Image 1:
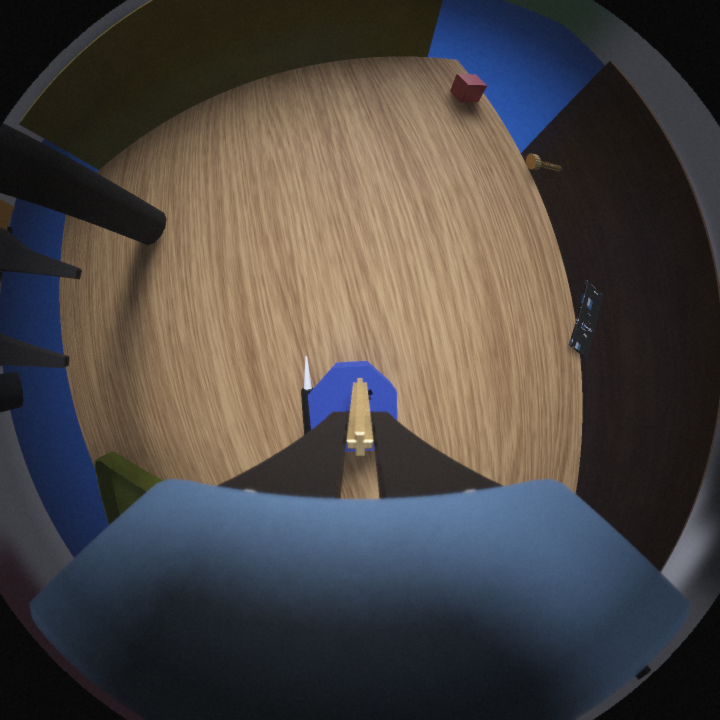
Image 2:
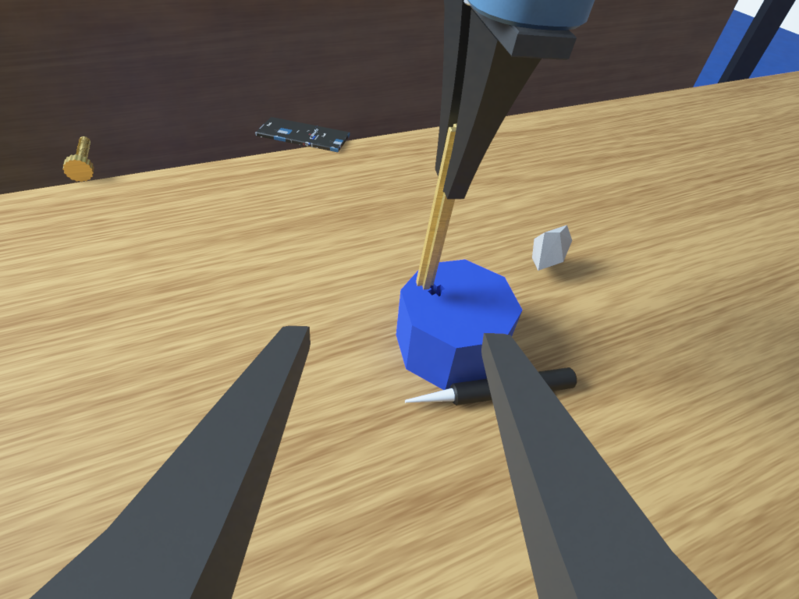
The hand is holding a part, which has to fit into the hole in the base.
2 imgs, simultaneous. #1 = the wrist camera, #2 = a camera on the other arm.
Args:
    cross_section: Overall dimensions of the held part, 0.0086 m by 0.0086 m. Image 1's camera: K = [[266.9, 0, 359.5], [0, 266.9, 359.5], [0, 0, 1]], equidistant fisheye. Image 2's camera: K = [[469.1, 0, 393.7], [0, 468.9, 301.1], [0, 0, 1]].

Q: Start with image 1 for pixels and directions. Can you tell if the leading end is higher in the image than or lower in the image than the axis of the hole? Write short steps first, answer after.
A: Leading end at [360, 384], hole at [365, 394]
Gap along the axis ≈ 9.4 mm
Pushed straight in, it lands at [359, 382]
Its miss has a component of 12.5 px up in the image
Scale that way ≈ 1.46 px/mm
Offset = 12.5 / 1.46 = 8.6 mm
Answer: Higher
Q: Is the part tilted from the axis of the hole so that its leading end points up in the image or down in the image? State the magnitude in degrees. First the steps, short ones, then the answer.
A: Leading end at [360, 384]
50 mm back along its center line: [360, 410]
If it were straight, that would be at [360, 404]
The difference has a component of 5.7 px down in the image
At about 2.14 px/mm, that's 5.7 / 2.14 = 2.7 mm
Its rear end leans asin(2.7 / 50) = 3° that way, so its leading end points up in the image
Answer: 3 deg up
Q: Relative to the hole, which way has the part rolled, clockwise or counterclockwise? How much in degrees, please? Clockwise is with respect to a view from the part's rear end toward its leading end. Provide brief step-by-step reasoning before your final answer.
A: Across its leading end, its midline runs from [353, 384] to [366, 384]
Matched to the hole, that would run from [354, 387] to [365, 382]
So it's rolled about 26° clockwise
Answer: 26 deg clockwise
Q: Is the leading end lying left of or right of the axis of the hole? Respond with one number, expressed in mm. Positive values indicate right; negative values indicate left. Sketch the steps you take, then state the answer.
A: Leading end at [360, 384], hole at [365, 394]
Gap along the axis ≈ 9.4 mm
Pushed straight in, it lands at [359, 382]
Its miss has a component of 5.9 px left
Scale that way ≈ 1.49 px/mm
Offset = 5.9 / 1.49 = 4.0 mm
Answer: -4.0
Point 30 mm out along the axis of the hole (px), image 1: [367, 406]
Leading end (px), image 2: [424, 284]
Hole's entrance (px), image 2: [436, 290]
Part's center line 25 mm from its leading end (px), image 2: [433, 247]
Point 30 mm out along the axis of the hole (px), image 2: [444, 247]
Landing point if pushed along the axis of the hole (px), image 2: [422, 296]
